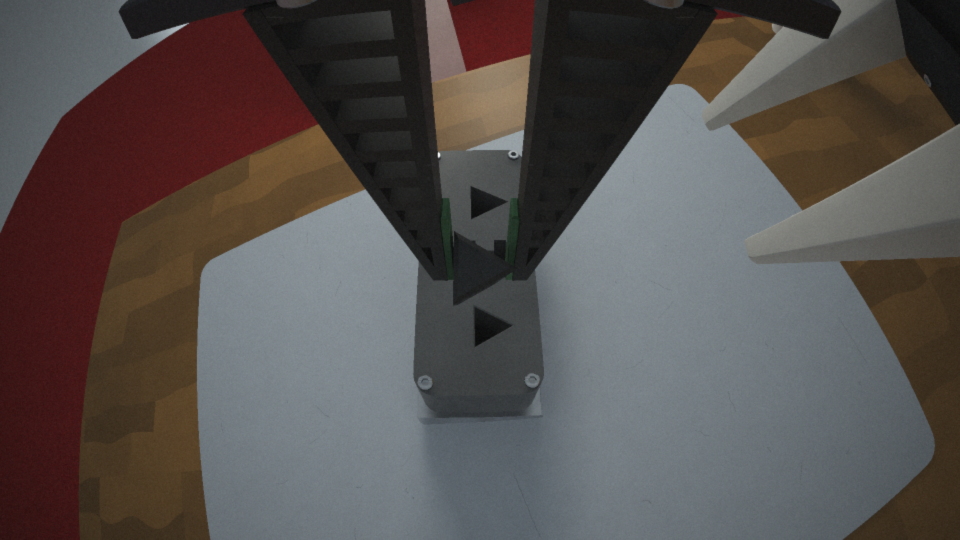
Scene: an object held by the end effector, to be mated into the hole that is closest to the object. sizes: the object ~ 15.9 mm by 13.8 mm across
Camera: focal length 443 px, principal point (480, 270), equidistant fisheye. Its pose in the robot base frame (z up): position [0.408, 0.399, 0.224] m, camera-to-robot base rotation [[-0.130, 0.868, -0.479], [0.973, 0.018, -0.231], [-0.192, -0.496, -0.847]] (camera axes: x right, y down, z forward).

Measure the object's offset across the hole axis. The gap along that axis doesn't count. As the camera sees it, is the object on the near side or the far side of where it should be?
the far side
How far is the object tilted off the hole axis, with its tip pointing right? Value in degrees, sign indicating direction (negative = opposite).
-2
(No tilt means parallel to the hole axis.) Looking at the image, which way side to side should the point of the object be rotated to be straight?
Right
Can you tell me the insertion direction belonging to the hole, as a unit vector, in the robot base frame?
[0.03, -0.19, -0.98]
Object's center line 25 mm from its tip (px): (470, 281)
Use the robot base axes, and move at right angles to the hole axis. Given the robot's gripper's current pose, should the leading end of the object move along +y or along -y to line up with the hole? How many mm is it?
7.5 mm +y
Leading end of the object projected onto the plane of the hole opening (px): (470, 319)
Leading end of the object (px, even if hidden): (469, 284)
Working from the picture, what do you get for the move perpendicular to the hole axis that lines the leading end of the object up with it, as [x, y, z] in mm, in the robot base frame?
[2.0, 7.5, -1.4]
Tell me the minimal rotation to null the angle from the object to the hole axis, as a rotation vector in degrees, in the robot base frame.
[6, -25, 5]
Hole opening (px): (487, 325)
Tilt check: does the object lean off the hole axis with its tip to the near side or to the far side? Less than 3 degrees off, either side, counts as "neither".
Far side
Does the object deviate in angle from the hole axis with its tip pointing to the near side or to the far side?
Far side
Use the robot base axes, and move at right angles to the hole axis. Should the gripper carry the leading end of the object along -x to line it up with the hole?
No
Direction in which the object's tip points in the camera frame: [-0.04, 0.08, 1.00]
